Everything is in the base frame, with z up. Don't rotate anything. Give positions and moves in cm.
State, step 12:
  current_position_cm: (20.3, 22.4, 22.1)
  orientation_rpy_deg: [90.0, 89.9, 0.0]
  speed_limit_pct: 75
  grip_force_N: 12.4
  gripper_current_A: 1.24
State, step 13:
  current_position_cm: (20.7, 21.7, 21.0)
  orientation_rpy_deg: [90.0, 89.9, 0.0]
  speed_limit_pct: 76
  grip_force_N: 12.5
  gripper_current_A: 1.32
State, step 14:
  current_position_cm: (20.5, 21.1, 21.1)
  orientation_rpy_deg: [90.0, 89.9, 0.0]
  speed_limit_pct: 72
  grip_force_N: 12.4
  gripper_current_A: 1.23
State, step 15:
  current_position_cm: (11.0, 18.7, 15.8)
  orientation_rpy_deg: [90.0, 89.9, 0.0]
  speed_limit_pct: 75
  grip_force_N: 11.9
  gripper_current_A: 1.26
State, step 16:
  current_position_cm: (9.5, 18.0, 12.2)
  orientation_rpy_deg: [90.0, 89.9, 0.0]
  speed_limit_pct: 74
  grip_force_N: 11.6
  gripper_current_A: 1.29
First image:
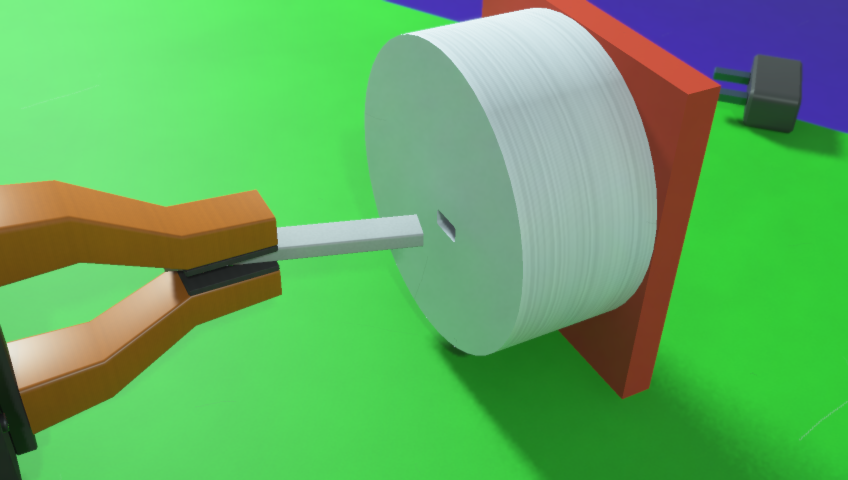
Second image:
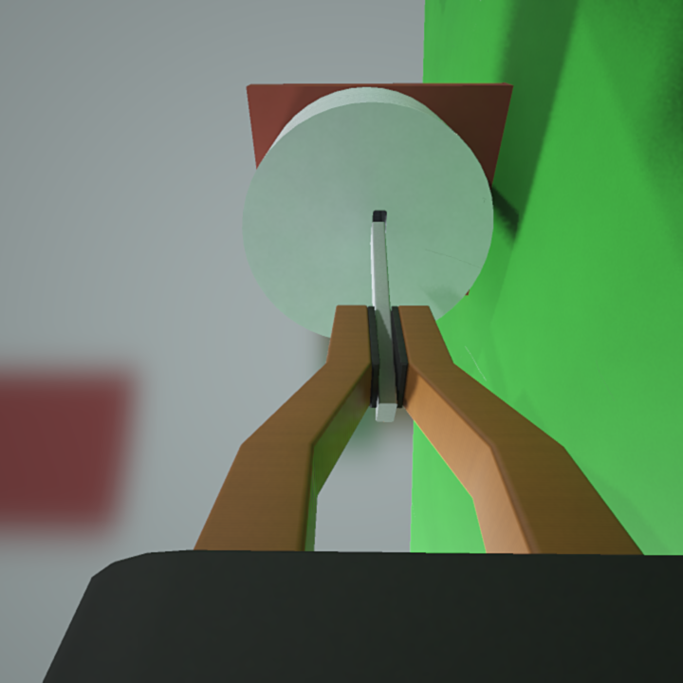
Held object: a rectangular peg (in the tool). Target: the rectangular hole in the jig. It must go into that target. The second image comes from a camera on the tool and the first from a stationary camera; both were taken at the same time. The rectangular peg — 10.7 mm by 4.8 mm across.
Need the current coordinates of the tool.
(9.5, 18.0, 12.2)

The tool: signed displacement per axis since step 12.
(-10.8, -4.4, -9.9)

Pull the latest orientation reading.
[90.0, 89.9, 0.0]

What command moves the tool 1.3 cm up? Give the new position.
(9.5, 18.0, 13.5)
